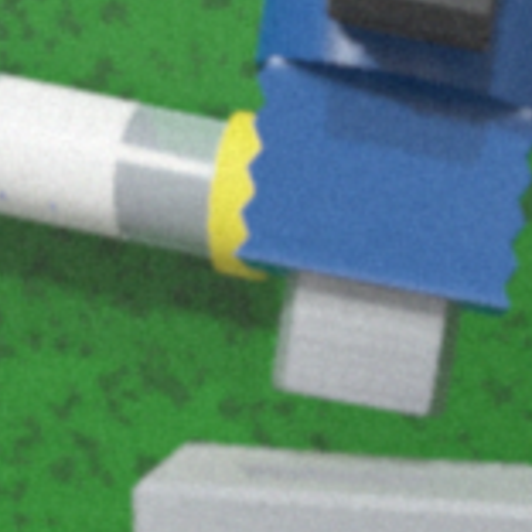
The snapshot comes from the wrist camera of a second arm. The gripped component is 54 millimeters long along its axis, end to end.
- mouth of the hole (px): (334, 475)
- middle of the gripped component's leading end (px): (357, 403)
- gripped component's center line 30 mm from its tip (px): (407, 78)
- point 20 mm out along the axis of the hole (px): (342, 251)
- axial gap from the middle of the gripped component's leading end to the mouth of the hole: 6.1 mm
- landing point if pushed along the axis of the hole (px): (354, 466)

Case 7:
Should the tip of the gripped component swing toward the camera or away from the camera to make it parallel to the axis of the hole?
away

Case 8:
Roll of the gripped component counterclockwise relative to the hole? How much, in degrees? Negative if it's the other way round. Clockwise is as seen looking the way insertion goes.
0

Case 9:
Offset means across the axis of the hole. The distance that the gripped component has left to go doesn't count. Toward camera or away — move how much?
5.8 mm toward the camera.

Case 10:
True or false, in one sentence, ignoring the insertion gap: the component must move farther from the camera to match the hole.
False, it must not move farther from the camera.
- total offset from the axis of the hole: 6.1 mm
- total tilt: 10°
